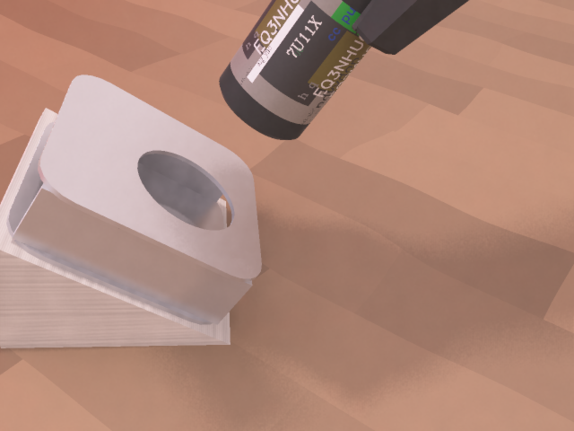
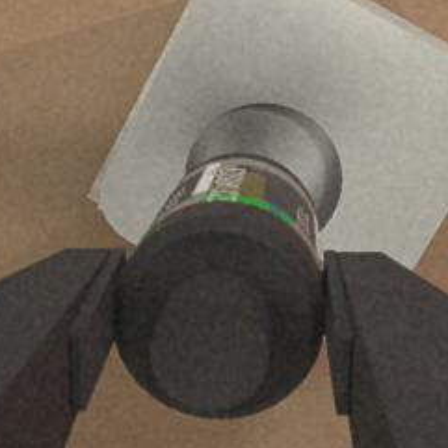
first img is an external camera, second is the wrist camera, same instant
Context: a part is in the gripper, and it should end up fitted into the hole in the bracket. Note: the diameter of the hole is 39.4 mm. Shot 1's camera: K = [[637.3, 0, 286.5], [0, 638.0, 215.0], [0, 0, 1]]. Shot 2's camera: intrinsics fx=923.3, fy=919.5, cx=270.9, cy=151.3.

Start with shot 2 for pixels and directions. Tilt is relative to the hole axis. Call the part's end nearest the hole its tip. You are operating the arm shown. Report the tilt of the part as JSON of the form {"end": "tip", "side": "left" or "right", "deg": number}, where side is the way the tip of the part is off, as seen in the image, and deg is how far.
{"end": "tip", "side": "right", "deg": 2}

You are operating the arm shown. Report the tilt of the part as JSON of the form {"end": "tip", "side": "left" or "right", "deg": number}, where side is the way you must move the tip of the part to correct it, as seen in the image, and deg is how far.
{"end": "tip", "side": "left", "deg": 2}

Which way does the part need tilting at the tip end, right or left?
Left

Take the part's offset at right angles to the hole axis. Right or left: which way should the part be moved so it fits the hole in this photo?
right

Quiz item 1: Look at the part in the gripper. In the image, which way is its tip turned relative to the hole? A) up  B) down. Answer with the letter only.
B

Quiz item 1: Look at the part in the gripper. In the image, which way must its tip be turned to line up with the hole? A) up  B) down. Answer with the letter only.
A

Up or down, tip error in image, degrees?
Down 2°
